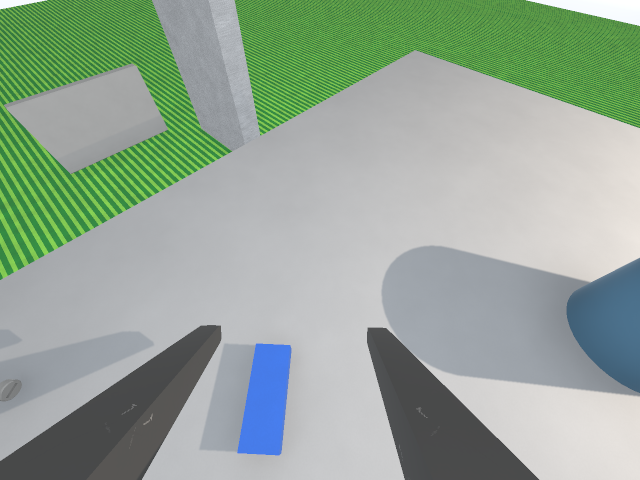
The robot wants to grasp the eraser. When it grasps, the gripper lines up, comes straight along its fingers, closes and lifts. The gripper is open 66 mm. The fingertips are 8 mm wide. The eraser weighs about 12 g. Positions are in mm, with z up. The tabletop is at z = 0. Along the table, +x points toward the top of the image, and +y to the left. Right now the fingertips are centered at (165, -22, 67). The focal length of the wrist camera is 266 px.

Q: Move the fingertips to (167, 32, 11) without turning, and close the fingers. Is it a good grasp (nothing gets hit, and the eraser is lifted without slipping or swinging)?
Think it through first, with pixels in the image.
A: Open fingertips: (160, 353) and (266, 354)
Their height above the table: 11 mm
Way in: a finger hits the eraser at (264, 363).
Answer: No

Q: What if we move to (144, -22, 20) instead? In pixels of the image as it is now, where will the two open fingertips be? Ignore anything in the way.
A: (237, 395) and (357, 396)

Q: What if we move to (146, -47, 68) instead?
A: (270, 378) and (430, 380)

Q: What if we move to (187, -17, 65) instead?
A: (221, 288) and (352, 290)

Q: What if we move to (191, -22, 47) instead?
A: (240, 295) and (357, 296)
